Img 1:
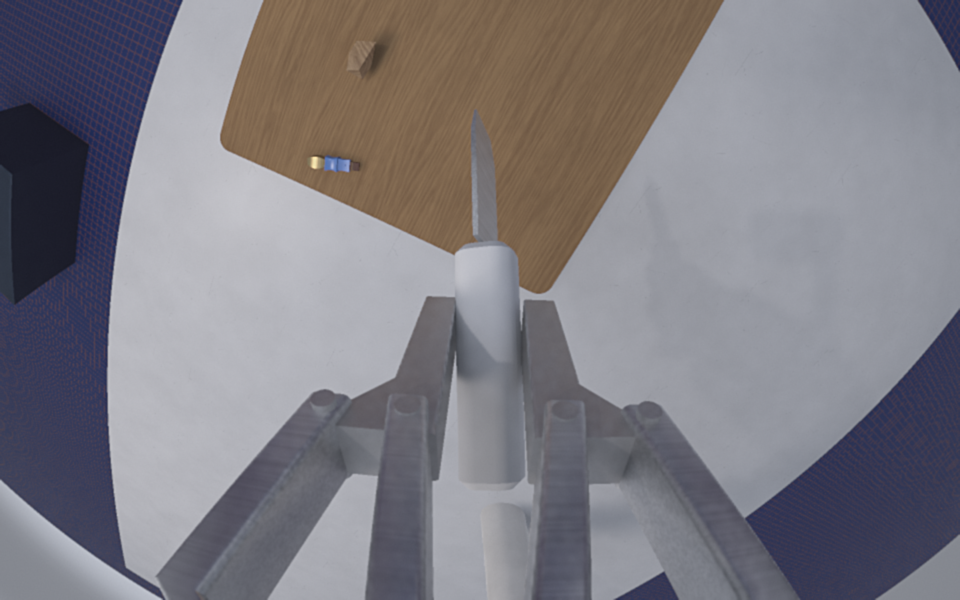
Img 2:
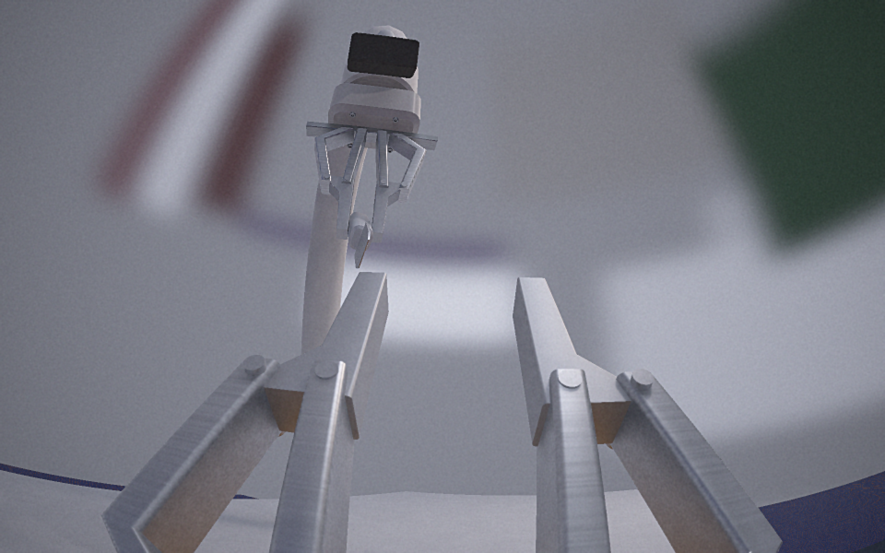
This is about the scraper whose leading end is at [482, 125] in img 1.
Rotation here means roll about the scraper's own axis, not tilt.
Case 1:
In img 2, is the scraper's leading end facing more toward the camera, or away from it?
Toward

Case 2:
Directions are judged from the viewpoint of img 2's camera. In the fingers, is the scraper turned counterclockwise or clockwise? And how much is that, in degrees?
Clockwise, 13°

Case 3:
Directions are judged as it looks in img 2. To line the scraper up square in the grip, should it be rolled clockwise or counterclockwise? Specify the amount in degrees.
Counterclockwise, 13°

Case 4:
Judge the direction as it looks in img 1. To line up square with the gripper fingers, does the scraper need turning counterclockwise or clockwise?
Clockwise

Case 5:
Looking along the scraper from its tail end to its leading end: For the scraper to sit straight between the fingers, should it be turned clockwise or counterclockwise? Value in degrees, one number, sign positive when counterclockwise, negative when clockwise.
-13
